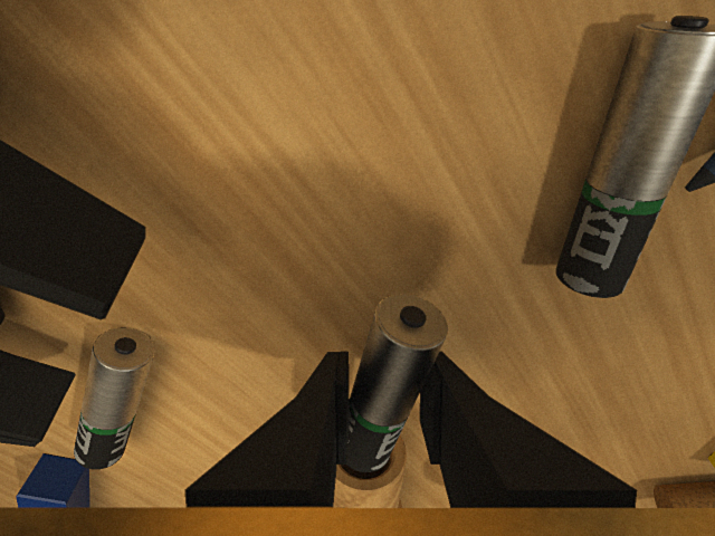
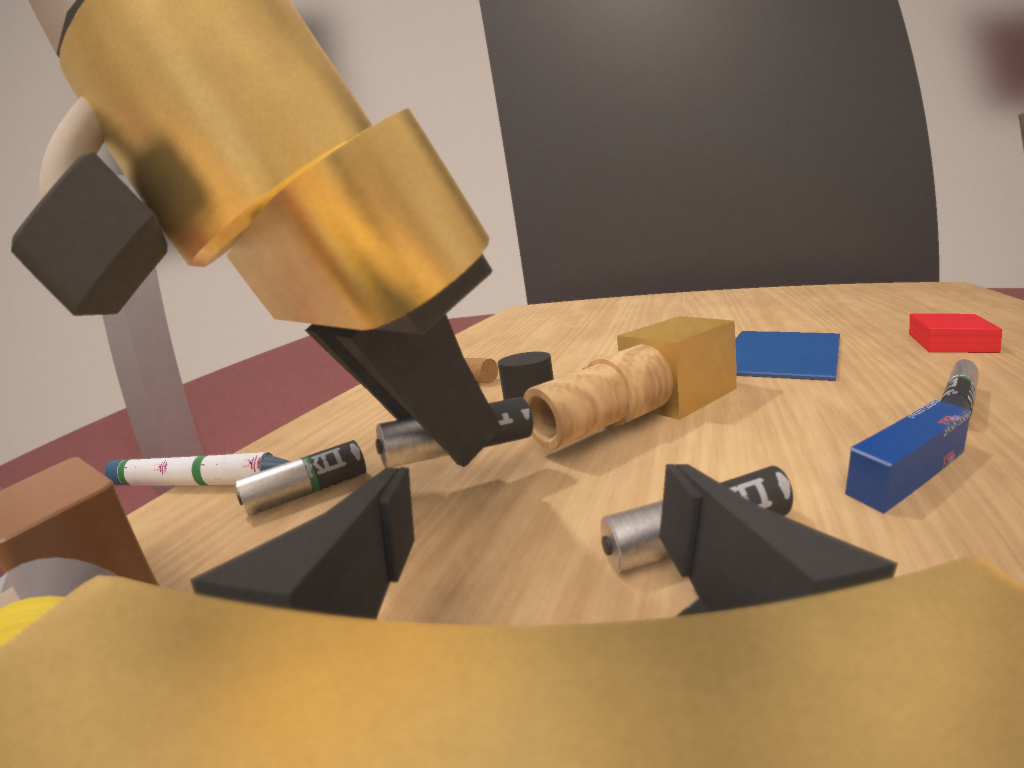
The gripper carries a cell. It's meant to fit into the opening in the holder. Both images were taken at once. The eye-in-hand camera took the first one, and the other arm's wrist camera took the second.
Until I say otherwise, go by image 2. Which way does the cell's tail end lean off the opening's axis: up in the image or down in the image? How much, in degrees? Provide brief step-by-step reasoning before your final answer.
Tip at (524, 417)
50 mm back along its center line: (380, 446)
If it were straight, that would be at (390, 467)
The difference has a component of 23.3 px up in the image
At about 3.27 px/mm, that's 23.3 / 3.27 = 7.1 mm
Its tail end leans asin(7.1 / 50) = 8° that way, so its tip points down in the image
So: 8° up
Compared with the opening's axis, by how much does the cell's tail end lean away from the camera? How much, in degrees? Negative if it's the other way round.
5
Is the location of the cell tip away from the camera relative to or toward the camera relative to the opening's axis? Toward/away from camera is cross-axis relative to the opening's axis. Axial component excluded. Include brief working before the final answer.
Image 2: tip at (524, 417), opening at (541, 419)
Image 1: tip at (363, 446), opening at (364, 450)
Let g be the gap along the axis, d the offset away from image 2's camera, and s the offset downward in image 2
s ≈ -2.7 mm
In image 2 it looks 5.1 mm out along the axis: 0.85 g + 0.53 d = 5.1
In image 1 it looks -0.4 mm across the axis (right is positive): 0.88 d - 0.47 s = -0.4
Solving: g = 7.2 mm, d = -1.9 mm
So: Toward
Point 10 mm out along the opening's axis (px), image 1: (366, 428)
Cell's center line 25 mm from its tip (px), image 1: (384, 392)
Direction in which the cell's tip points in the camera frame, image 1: [-0.17, 0.74, 0.65]
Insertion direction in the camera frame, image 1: [-0.03, 0.81, 0.58]
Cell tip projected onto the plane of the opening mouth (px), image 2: (540, 410)
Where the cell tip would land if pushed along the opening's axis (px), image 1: (362, 461)
